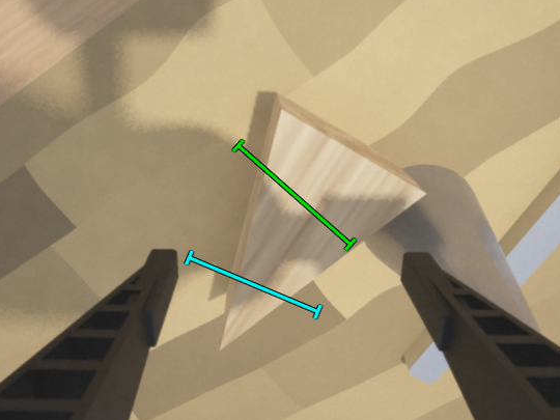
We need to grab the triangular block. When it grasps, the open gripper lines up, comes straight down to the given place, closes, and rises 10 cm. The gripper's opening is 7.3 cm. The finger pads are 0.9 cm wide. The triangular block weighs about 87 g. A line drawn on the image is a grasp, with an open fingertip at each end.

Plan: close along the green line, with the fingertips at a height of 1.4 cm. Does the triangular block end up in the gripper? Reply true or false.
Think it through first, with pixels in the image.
Open fingertips: (238, 145) and (350, 244)
Way in: clear.
The fingers overlap it by 2.6 cm from their tips.
Width at the pads: 4.7 cm
Once gripped, the pads press on it about 15° from head-on.
Weight: about 87 g
Center of mass: (300, 204), 0.2 cm horizontally from the middle of where it's gripped
The pads can hold that.
Answer: true
